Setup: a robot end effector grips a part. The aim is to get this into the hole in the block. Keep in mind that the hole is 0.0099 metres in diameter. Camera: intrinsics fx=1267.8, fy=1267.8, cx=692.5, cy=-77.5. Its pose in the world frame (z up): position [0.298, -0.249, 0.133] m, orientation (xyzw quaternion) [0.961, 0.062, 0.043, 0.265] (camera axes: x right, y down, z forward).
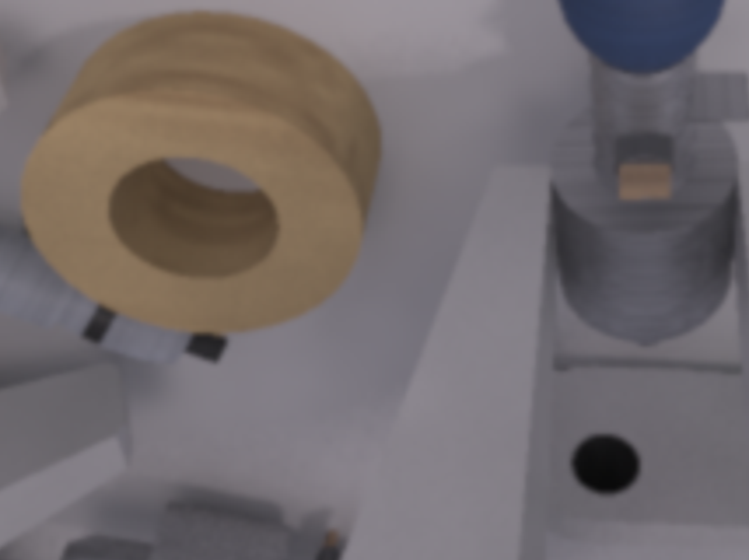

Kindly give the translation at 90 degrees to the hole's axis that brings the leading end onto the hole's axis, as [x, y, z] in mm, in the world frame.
[-2.4, 0.0, 0.1]

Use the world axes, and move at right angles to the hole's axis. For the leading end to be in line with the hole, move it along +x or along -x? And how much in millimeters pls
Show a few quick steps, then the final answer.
Move right ≈ -2.3 mm, along [0.99, 0.00, 0.15]
Move to the far side ≈ -0.5 mm, along [0.15, 0.00, -0.99]
x: -2.3 × 0.99 + -0.5 × 0.15 = -2.4 mm
Answer: -x, 2.4 mm

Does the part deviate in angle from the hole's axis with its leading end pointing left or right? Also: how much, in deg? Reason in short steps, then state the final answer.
Leading end at (647,328)
50 mm back along its center line: (642,41)
If it were straight, that would be at (703,14)
The difference has a component of 54.3 px left
At about 9.26 px/mm, that's 54.3 / 9.26 = 5.9 mm
Its tail end leans asin(5.9 / 50) = 7° that way, so its leading end points right
Answer: right, 7°

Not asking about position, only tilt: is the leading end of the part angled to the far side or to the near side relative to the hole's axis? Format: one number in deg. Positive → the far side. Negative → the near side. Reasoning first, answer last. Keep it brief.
If it were straight, the part would be seen about 42° from end-on
It's seen about 36° from end-on
Its tail end leans 42 - 36 = 6° to the near side, so its leading end points to the far side
Answer: 6

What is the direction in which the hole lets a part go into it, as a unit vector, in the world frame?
[0.00, -1.00, 0.00]

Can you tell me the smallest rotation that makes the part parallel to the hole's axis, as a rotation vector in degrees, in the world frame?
[-6, 0, -8]

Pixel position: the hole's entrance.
(606,463)

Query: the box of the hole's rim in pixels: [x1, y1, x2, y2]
[571, 433, 640, 495]

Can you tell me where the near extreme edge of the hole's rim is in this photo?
(600,494)

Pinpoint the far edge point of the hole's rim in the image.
(611,434)

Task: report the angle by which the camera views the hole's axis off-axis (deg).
36°

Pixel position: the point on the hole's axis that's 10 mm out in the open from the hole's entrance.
(613,416)

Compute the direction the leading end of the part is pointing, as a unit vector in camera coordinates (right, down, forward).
[-0.01, 0.80, 0.60]

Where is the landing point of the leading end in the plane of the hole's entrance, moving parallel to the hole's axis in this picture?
(622,463)

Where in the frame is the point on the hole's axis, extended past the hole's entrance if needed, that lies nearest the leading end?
(628,328)

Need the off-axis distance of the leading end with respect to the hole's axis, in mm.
2.4 mm
